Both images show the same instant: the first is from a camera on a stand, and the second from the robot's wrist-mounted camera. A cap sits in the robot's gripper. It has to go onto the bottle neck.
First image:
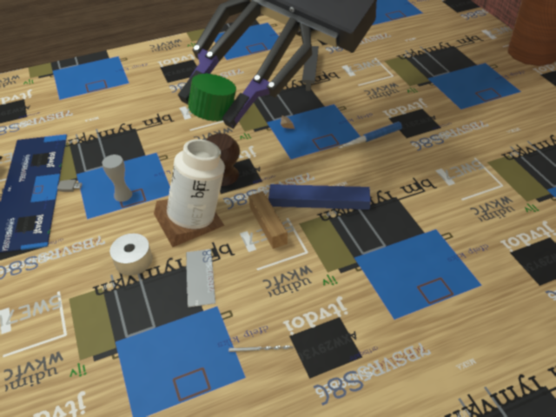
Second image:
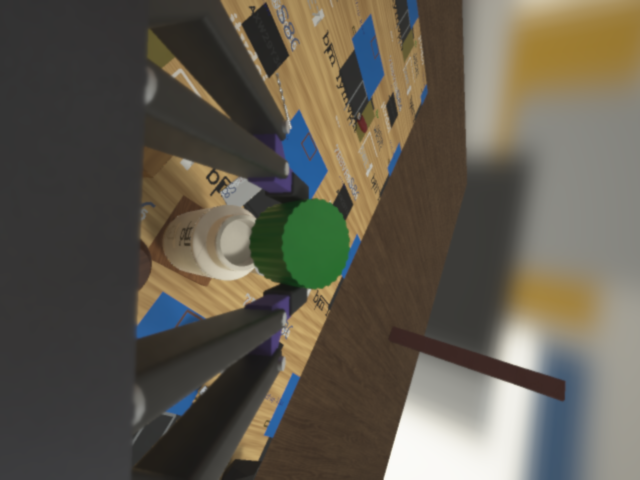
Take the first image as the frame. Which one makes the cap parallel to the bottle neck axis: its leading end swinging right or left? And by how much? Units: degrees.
0.0 degrees
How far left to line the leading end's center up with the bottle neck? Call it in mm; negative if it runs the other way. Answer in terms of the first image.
0.0
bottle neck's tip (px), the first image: (202, 149)
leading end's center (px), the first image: (209, 109)
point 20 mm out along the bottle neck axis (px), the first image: (205, 131)
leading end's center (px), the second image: (284, 243)
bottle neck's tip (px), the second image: (243, 242)
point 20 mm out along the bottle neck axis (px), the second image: (260, 242)
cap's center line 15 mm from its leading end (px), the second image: (303, 243)
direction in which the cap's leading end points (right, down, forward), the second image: [-0.67, 0.02, 0.74]
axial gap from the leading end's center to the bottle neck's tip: 42.5 mm
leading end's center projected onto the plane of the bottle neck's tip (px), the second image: (243, 242)
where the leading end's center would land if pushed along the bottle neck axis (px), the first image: (202, 149)
